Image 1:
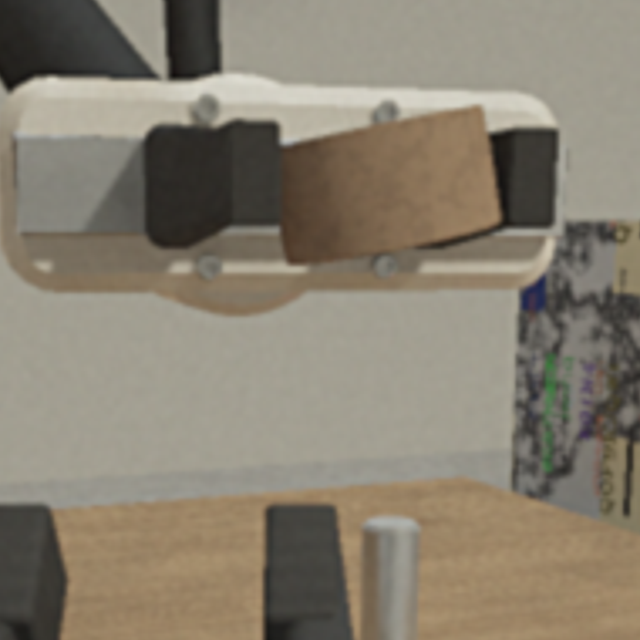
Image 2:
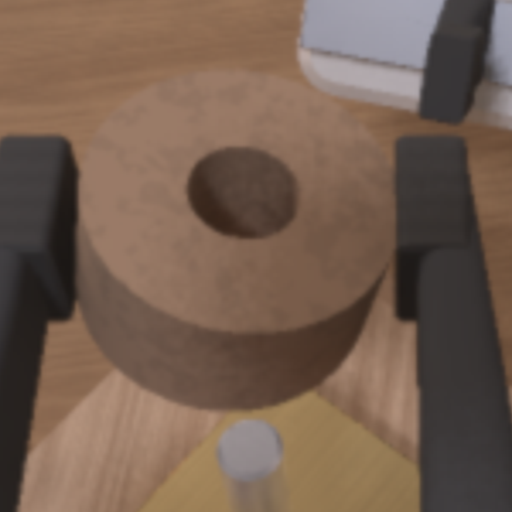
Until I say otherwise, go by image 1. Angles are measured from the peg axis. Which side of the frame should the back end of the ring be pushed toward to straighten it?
Right
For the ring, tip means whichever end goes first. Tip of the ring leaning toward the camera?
No
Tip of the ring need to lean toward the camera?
Yes
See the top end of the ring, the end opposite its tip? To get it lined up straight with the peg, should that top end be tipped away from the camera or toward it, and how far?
Away from the camera, 4 degrees.
